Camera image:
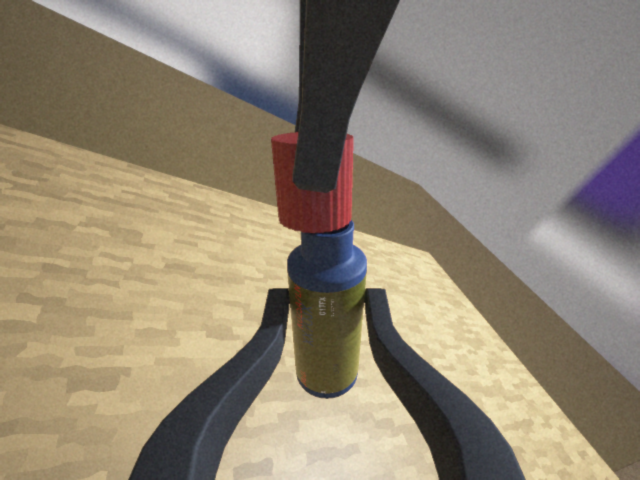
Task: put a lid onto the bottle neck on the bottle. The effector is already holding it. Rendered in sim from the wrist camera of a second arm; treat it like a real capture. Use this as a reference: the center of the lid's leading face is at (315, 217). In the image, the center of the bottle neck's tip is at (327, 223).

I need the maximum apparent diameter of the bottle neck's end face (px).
54 px

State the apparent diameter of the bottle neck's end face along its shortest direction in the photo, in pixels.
25 px

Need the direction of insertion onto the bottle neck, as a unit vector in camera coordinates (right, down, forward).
[0.00, 0.85, 0.53]

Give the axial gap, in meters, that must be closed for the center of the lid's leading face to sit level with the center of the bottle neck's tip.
0.0035 m

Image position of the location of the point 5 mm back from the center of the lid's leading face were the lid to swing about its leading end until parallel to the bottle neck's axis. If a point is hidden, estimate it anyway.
(314, 202)

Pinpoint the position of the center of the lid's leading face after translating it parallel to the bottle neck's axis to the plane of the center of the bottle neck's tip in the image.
(315, 227)

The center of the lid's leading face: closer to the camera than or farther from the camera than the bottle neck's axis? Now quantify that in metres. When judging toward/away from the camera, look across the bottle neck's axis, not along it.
Closer, 0.0025 m

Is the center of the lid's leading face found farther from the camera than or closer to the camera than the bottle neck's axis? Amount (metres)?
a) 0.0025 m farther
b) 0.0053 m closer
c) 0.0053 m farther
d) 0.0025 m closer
d

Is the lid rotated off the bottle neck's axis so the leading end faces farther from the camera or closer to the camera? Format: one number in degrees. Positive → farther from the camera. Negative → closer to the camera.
-4

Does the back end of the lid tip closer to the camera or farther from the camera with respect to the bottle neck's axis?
Farther
